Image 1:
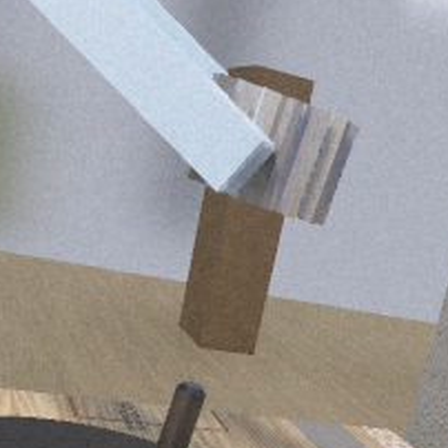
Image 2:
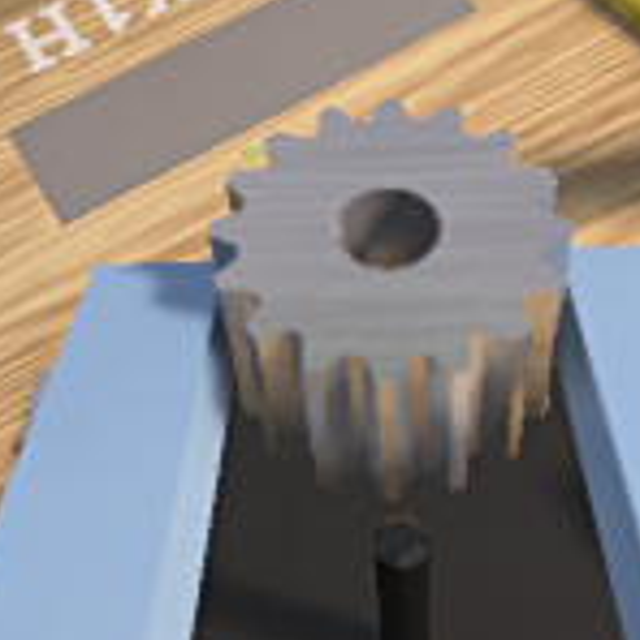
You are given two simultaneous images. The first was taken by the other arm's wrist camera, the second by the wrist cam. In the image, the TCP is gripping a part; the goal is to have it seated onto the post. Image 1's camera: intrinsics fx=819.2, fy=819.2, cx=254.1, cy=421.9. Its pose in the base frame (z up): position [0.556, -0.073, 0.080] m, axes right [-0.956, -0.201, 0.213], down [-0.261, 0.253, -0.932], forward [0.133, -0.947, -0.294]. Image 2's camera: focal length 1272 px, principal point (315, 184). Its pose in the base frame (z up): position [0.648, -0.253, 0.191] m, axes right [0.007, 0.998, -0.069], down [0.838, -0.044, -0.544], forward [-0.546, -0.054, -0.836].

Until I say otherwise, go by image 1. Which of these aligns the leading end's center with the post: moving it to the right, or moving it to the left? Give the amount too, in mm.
right, 1 mm
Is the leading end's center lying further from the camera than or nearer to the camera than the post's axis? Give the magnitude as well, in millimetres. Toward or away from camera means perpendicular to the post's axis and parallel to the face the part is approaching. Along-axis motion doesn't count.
0 mm
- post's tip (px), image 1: (193, 385)
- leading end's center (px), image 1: (253, 198)
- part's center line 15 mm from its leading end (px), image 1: (277, 129)
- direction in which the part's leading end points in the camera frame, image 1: [-0.33, 0.89, 0.31]
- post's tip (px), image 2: (401, 536)
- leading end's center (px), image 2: (393, 355)
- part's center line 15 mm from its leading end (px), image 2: (390, 267)
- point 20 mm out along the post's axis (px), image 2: (398, 462)
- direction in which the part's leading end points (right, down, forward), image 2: [0.07, 0.65, 0.76]
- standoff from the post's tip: 44 mm
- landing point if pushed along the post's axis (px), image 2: (401, 541)
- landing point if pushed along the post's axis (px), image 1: (190, 384)
